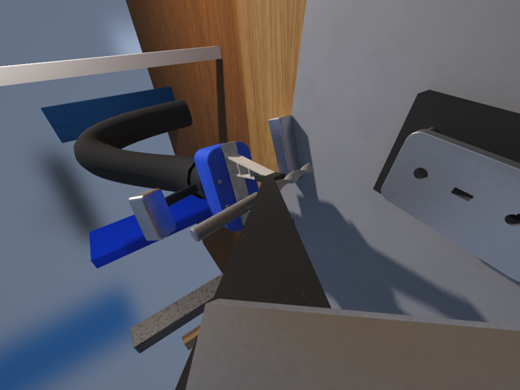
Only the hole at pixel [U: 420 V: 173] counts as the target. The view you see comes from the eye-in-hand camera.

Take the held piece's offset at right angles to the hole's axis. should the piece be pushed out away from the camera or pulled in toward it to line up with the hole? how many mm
pulled in toward the camera, 17.9 mm
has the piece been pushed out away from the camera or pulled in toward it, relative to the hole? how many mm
pushed out away from the camera, 17.9 mm
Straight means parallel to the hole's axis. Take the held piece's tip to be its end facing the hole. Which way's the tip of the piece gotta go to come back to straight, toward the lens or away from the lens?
Toward
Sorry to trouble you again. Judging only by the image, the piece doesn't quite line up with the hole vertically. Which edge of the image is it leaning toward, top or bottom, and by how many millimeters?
Top, 37.0 mm
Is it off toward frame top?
Yes
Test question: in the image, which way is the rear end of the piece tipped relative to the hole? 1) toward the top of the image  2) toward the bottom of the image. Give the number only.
2
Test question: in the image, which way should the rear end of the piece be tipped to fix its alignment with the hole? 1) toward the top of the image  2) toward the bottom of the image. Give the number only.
1
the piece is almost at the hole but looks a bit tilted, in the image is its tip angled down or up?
its tip is angled up.
